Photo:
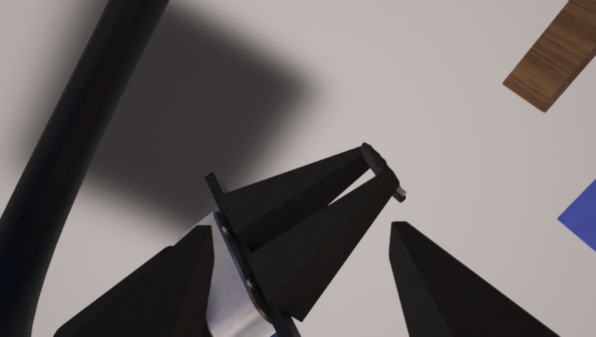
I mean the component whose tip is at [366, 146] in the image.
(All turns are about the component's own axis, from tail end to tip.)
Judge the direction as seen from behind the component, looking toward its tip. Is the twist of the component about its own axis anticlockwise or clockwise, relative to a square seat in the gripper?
Clockwise

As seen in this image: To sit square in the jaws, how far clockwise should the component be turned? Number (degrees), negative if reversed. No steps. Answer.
8
